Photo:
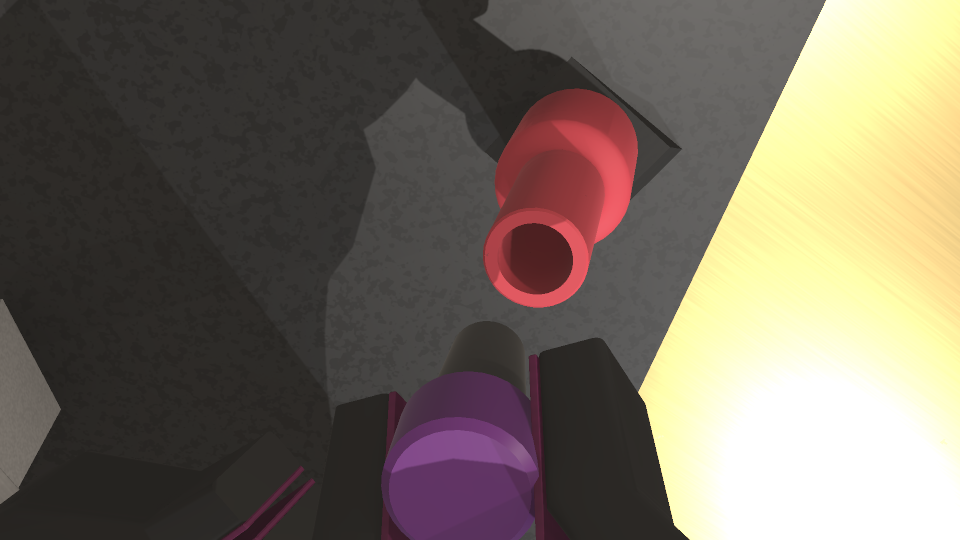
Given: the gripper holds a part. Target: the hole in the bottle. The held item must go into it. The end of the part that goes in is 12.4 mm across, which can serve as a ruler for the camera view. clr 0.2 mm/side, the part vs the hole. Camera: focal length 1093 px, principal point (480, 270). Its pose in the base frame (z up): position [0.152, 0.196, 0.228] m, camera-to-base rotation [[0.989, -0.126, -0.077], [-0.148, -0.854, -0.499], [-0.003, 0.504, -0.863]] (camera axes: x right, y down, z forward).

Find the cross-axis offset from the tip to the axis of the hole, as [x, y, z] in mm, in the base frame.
[2.1, 1.1, 0.1]

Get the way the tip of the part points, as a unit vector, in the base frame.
[0.06, -0.20, -0.98]

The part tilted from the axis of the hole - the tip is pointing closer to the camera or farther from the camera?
Farther

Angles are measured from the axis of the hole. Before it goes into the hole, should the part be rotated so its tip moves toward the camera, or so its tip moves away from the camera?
It should be rotated so its tip moves toward the camera.

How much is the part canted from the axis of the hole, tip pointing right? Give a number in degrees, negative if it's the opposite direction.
-4

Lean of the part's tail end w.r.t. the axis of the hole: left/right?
Right

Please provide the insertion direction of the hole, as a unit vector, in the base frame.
[0.15, -0.17, -0.97]

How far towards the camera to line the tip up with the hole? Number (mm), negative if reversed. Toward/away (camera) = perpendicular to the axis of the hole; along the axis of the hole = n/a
2

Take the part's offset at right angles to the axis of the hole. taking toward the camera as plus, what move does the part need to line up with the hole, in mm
+2 mm

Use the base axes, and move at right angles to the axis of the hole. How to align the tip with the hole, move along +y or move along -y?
+y

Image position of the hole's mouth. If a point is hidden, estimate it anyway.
(535, 259)

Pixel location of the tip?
(488, 355)

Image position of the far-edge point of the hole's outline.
(522, 291)

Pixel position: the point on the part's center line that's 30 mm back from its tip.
(465, 464)

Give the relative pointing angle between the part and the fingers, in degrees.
32°

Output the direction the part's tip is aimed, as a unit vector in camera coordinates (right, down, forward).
[0.09, -0.33, 0.94]

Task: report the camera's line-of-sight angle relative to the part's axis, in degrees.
24°

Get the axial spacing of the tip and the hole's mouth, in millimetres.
34 mm

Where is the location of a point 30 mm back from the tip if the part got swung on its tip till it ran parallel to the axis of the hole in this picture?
(442, 471)

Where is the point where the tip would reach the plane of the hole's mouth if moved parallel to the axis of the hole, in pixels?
(523, 266)

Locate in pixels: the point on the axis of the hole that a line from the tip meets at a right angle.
(502, 347)
